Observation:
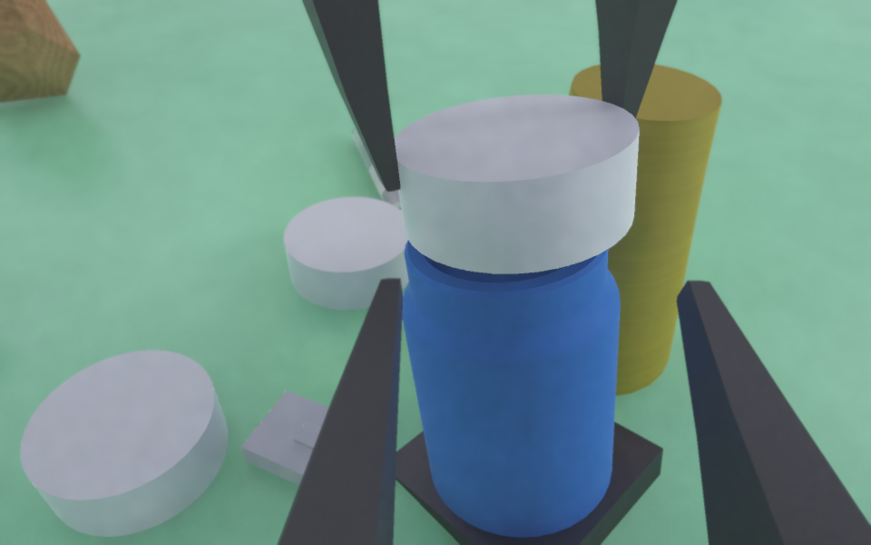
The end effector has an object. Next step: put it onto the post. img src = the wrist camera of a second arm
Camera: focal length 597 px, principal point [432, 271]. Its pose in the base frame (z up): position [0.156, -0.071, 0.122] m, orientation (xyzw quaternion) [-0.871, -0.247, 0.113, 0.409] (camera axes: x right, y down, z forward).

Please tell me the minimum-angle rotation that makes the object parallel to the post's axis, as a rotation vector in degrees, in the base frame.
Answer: [0, 0, 0]
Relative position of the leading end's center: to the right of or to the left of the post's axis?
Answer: right
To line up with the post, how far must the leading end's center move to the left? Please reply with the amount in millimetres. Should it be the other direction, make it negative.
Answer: 3.1
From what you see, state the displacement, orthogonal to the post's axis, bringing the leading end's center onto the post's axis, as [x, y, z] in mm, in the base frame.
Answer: [-2.2, -2.5, -0.3]
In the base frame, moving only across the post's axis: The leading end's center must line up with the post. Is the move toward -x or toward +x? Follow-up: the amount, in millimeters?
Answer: -x, 2.2 mm
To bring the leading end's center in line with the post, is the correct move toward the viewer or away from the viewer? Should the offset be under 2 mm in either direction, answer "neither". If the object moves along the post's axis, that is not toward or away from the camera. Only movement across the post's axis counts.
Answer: neither
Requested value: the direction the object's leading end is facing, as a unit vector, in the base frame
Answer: [0.18, -0.05, -0.98]
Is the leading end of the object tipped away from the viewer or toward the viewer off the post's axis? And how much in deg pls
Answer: 0°
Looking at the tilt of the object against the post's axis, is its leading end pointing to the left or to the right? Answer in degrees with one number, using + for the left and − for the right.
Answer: 0
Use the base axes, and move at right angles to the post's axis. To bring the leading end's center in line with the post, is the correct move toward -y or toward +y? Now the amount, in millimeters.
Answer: -y, 2.5 mm
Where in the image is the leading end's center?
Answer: [515, 213]
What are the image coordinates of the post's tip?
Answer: [503, 236]
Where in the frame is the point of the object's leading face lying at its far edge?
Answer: [512, 170]
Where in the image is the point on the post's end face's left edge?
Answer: [408, 243]
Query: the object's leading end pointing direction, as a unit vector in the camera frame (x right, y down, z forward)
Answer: [0.12, 0.84, 0.52]
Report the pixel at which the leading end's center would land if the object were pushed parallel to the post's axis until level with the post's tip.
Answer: [516, 233]
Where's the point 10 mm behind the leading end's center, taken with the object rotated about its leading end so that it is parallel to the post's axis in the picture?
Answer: [513, 172]
